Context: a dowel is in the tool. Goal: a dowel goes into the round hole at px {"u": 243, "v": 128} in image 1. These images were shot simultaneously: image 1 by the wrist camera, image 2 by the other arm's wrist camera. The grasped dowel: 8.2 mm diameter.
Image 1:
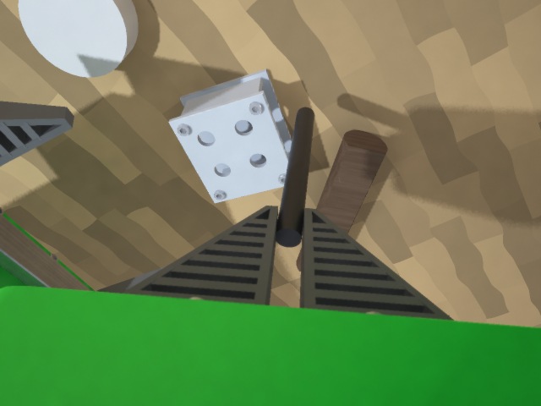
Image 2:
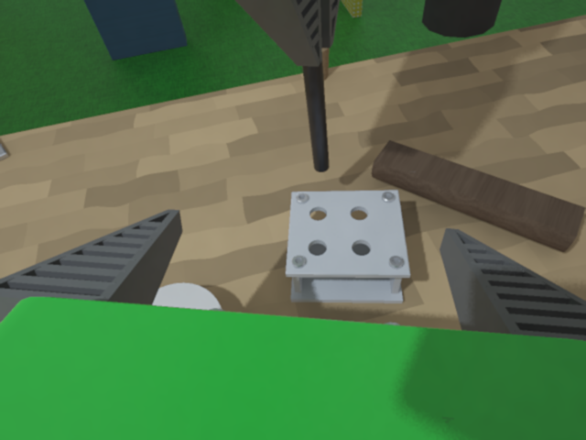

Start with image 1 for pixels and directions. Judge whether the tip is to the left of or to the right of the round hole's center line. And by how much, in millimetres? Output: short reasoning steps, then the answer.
Tip at (305, 115), round hole at (243, 128)
Gap along the axis ≈ 2.2 mm
Pushed straight in, it lands at (305, 113)
Its miss has a component of 60.3 px to the right
Scale that way ≈ 2.15 px/mm
Offset = 60.3 / 2.15 = 28.0 mm
Final answer: right, 28.0 mm
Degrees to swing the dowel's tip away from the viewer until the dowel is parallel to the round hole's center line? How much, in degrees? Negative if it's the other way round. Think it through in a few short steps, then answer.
If it were straight, the dowel would be seen about 28° from end-on
It's seen about 28° from end-on
Its back end leans 28 - 28 = 0°
Final answer: 0
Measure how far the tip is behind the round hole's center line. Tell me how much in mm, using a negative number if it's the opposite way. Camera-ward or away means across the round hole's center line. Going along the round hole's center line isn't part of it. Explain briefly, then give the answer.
Image 1: tip at (305, 115), round hole at (243, 128)
Image 2: tip at (321, 166), round hole at (318, 213)
Let g be the gap along the axis, d the offset away from image 1's camera, and s the offset to the right in image 1
s ≈ 28.0 mm
In image 1 it looks -11.2 mm out along the axis: 0.51 g + 0.85 d - 0.12 s = -11.2
In image 2 it looks 24.7 mm out along the axis: 0.62 g - 0.35 d + 0.7 s = 24.7
Solving: g = 2.3 mm, d = -10.6 mm
Final answer: -10.6
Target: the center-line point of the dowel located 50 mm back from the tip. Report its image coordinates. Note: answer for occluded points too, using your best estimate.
(296, 182)
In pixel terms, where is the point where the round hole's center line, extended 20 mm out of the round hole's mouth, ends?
(239, 151)
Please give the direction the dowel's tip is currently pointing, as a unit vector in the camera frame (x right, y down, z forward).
[0.13, -0.65, 0.75]
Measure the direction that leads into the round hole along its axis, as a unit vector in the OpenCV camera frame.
[0.05, -0.65, 0.76]
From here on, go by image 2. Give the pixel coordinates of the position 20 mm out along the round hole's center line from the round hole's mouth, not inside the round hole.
(316, 185)
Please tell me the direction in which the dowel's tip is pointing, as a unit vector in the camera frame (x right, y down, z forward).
[0.12, 0.55, 0.83]
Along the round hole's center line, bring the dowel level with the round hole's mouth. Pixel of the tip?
(321, 169)
